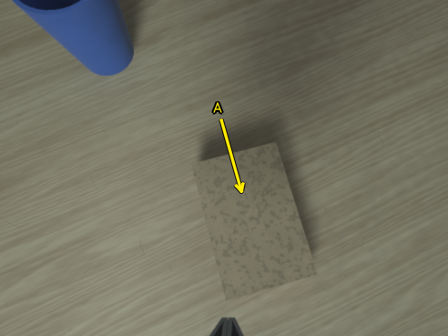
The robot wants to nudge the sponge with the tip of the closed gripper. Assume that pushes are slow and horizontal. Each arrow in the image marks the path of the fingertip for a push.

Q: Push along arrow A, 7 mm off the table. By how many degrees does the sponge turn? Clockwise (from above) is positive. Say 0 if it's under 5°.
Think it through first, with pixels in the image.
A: The push goes from (221, 120) to (241, 191).
In the image, it goes mostly down.
The center of mass is at (251, 219).
The push's line passes through the center of mass.
Pushing down, through the center of mass, slides it with almost no turn.
Answer: 0
